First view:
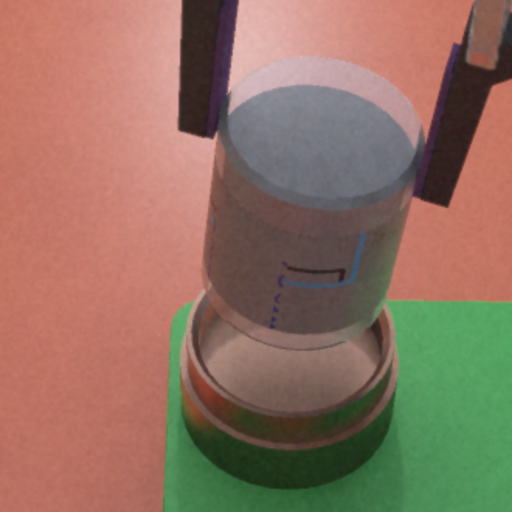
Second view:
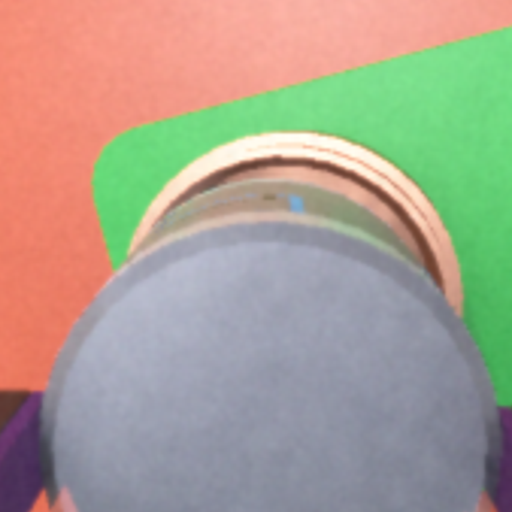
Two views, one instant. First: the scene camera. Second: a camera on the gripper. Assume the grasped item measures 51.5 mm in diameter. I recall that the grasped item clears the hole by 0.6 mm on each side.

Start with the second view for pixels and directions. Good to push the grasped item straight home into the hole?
No. Tilt the grasped item's tail end 4.8° to the left, pivoting on its leading end. Then guide it straight in.
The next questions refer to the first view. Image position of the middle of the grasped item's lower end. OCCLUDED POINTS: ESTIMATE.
(294,278)
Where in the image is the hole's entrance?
(291,332)
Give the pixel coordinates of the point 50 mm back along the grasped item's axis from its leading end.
(317,156)
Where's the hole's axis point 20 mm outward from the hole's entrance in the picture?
(293,287)
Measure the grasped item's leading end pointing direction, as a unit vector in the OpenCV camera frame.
[-0.13, 0.63, 0.77]
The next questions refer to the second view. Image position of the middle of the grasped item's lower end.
(272,341)
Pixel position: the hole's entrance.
(284,317)
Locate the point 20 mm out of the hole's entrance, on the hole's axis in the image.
(273,339)
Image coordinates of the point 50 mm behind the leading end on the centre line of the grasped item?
(269,428)
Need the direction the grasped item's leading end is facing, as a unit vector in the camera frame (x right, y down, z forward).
[0.03, -0.22, 0.98]
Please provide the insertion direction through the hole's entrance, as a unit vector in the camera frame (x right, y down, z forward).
[0.11, -0.20, 0.97]
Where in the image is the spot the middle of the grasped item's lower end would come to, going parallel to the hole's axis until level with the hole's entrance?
(284,315)
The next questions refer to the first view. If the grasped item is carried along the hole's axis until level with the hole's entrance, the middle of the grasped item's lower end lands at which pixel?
(291,331)
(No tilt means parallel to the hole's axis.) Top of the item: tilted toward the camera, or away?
Toward
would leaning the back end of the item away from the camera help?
yes
